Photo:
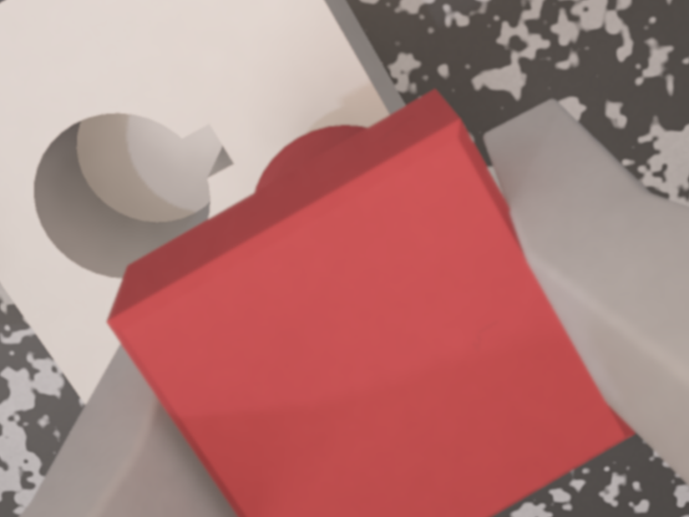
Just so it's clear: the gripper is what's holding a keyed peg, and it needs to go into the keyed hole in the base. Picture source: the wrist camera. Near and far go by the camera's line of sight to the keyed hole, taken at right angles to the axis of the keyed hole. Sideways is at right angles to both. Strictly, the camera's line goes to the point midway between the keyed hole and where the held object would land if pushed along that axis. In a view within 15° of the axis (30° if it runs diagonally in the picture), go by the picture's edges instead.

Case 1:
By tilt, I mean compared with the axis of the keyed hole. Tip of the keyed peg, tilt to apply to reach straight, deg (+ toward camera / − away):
6°
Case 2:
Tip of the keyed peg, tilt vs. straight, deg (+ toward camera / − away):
-6°
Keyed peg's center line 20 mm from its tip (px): (357, 273)
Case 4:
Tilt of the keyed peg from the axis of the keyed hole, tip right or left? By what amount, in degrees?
4° left
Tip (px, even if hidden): (343, 211)
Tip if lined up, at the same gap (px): (109, 217)
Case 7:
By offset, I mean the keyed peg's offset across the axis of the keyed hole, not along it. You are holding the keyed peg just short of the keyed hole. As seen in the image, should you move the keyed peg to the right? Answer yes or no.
No
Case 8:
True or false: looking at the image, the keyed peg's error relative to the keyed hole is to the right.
True
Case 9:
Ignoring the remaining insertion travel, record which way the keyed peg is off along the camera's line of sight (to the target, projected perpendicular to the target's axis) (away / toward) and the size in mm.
Toward, 11.5 mm
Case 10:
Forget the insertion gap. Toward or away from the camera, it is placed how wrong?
Too much toward the camera
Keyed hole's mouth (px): (122, 197)
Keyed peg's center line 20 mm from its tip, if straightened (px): (337, 284)
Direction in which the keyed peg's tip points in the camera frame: [-0.11, -0.17, 0.98]
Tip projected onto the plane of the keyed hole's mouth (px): (344, 192)
